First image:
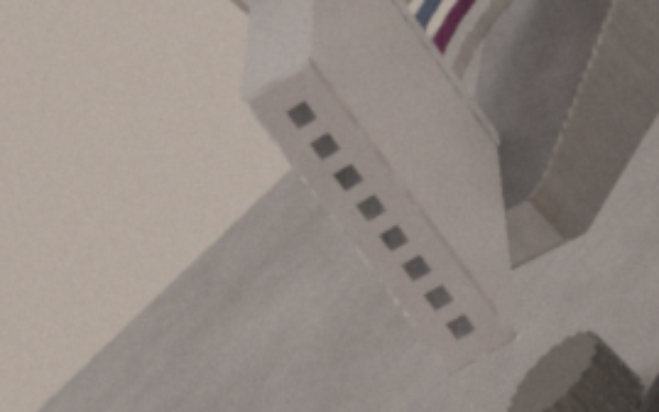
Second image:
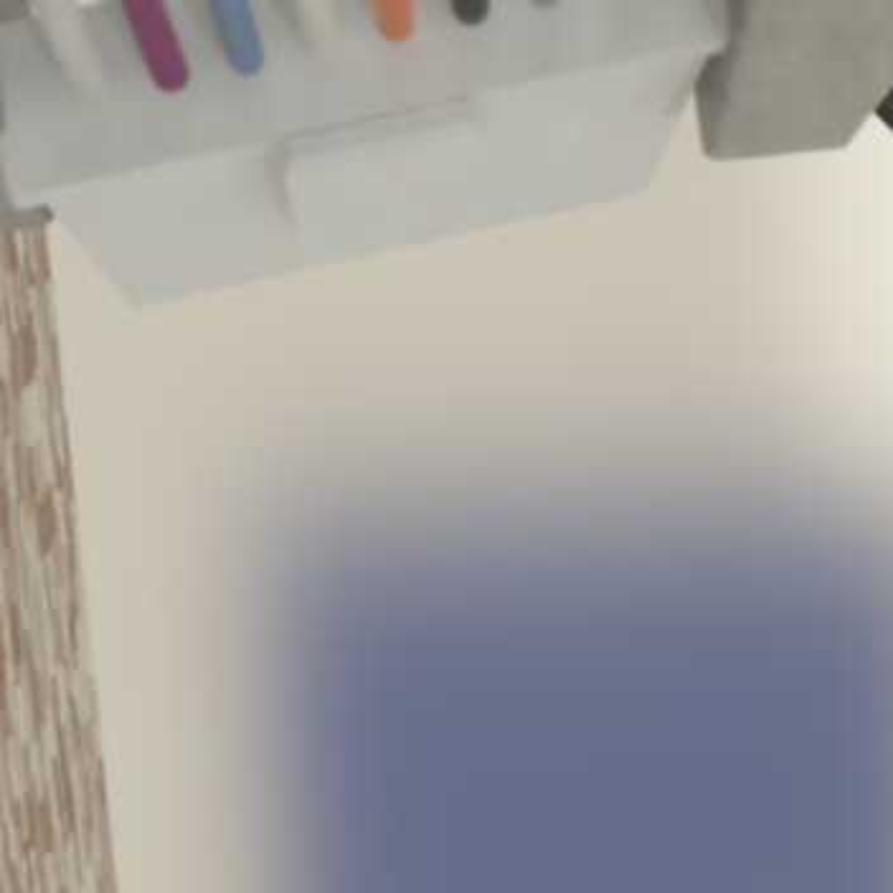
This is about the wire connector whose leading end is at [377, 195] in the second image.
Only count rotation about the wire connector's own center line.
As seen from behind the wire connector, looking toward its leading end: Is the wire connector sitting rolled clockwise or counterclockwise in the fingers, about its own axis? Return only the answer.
Counterclockwise
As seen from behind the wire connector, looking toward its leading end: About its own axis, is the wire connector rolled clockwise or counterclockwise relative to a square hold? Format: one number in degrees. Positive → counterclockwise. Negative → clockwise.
7.0
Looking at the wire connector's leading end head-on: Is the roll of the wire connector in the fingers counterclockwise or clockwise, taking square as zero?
Clockwise
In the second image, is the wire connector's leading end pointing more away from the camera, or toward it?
Away
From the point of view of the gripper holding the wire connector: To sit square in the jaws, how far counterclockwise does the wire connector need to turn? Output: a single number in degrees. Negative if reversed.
-7.0
